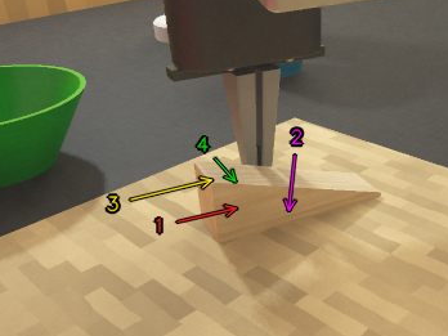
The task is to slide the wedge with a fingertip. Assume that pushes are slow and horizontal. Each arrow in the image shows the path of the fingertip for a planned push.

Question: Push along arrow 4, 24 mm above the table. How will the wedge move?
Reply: It slides, and turns counterclockwise by about 15° (seen from above).
